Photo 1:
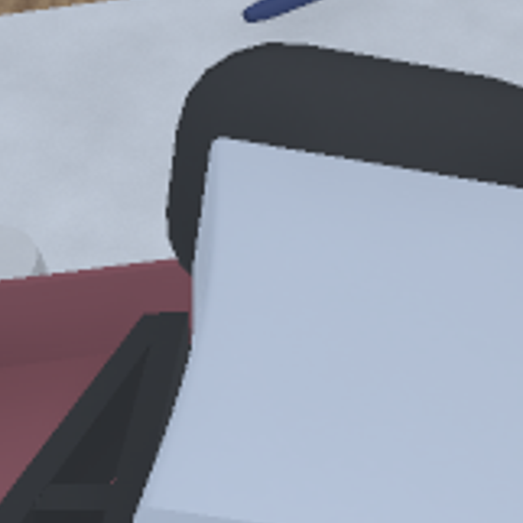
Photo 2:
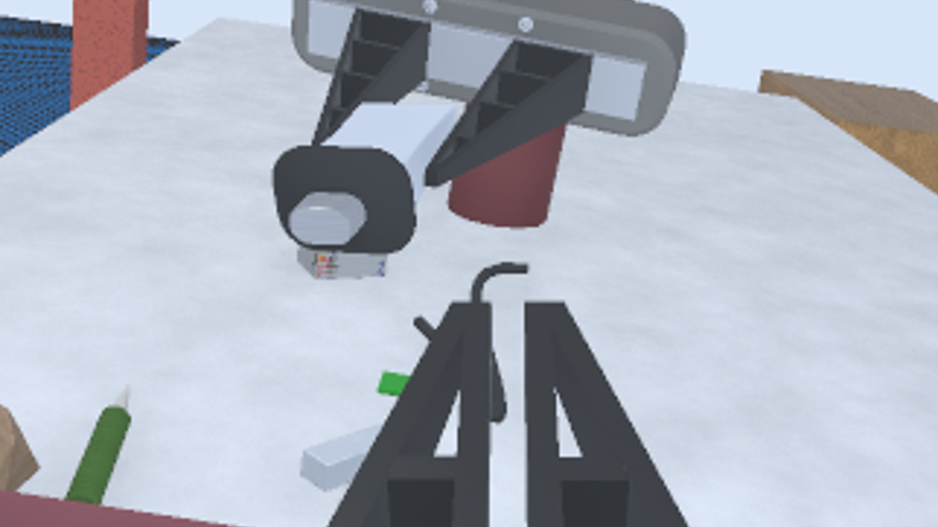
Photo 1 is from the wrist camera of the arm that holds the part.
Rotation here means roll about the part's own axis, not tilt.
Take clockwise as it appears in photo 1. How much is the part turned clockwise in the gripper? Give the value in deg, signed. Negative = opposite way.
11
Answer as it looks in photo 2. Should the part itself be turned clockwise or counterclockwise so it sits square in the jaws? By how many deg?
Clockwise, 11°
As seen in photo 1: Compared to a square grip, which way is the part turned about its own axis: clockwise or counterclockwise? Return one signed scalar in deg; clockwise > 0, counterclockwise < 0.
11
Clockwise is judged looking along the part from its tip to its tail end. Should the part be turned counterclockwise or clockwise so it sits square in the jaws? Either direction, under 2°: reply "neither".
Clockwise
